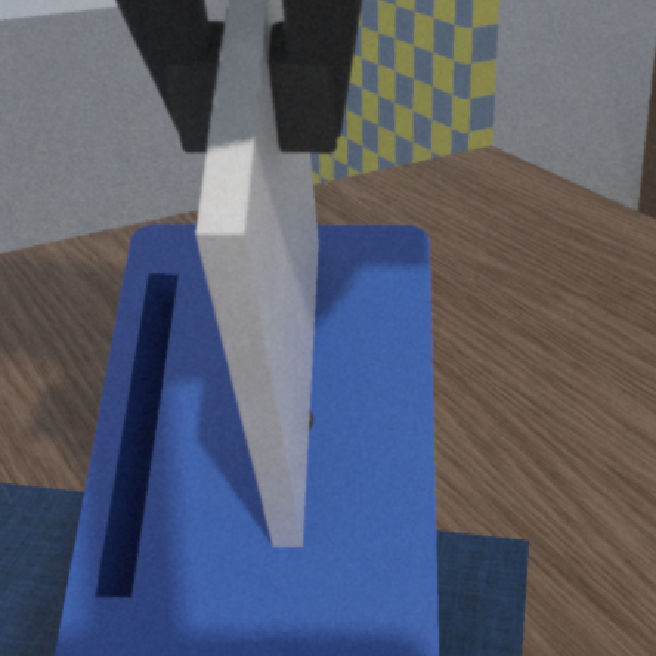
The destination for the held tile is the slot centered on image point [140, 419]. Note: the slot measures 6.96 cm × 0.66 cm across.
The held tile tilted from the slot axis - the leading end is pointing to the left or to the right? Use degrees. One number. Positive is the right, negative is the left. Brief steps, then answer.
Leading end at [297, 381]
50 mm back along its center line: [276, 230]
If it were straight, that would be at [276, 230]
The difference has a component of 0.0 px to the left
At about 6.17 px/mm, that's 0.0 / 6.17 = 0.0 mm
Its rear end leans asin(0.0 / 50) = 0° that way
So: 0
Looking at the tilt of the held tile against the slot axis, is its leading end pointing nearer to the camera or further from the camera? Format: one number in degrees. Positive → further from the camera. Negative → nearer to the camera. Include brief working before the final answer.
Leading end at [297, 381]
50 mm back along its center line: [276, 230]
If it were straight, that would be at [276, 230]
The difference has a component of 0.0 px further from the camera
At about 4.94 px/mm, that's 0.0 / 4.94 = 0.0 mm
Its rear end leans asin(0.0 / 50) = 0° that way
So: 0
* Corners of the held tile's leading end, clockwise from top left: [294, 243], [318, 243], [302, 547], [273, 547]
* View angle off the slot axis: 30 degrees
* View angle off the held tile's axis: 29 degrees
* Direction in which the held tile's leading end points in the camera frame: [0.01, 0.58, 0.81]
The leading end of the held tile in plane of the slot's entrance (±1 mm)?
Yes
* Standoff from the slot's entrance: 0.2 mm
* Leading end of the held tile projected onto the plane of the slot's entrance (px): [298, 381]
